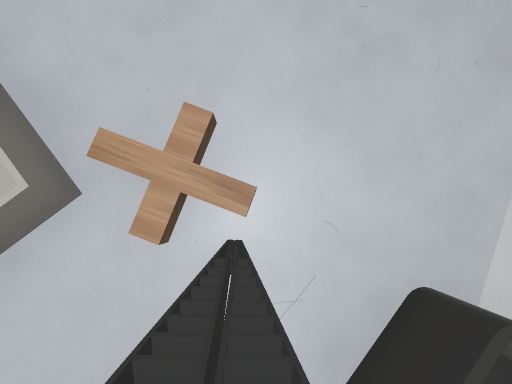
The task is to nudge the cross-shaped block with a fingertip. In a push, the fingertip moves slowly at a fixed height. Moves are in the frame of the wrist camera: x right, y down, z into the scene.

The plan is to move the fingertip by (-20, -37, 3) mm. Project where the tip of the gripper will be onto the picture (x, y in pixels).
(204, 190)

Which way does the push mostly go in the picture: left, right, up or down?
up

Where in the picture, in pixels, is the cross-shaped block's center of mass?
(175, 174)

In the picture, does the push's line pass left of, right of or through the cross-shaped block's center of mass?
Right of it

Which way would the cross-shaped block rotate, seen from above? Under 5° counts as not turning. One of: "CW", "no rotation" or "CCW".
CCW
